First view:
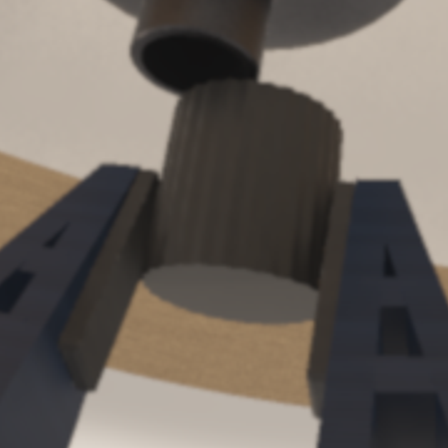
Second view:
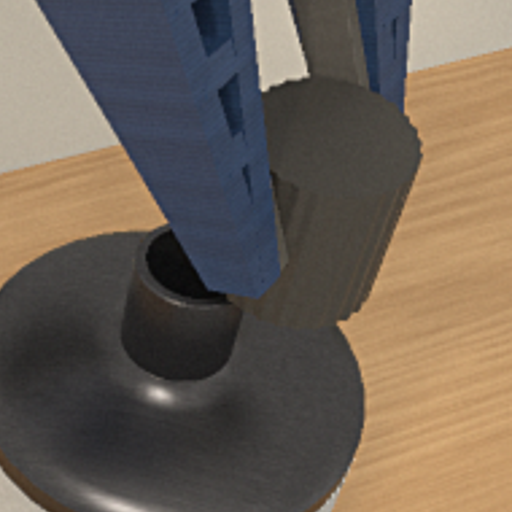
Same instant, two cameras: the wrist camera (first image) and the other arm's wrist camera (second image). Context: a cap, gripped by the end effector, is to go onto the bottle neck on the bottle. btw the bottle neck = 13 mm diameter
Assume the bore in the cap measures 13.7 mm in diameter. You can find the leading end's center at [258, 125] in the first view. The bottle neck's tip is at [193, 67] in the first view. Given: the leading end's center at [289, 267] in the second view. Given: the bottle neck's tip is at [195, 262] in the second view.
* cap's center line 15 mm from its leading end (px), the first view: [240, 259]
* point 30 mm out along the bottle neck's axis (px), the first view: [138, 371]
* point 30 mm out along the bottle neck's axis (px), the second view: [250, 40]
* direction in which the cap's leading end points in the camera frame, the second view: [-0.05, 0.65, 0.76]
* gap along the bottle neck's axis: 1.1 mm
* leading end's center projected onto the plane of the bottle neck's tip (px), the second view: [287, 274]
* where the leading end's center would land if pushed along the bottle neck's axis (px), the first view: [259, 115]

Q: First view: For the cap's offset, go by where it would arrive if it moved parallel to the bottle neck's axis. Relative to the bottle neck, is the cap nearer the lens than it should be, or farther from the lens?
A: Farther

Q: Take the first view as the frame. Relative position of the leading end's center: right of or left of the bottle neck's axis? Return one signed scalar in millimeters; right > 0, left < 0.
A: 7.3
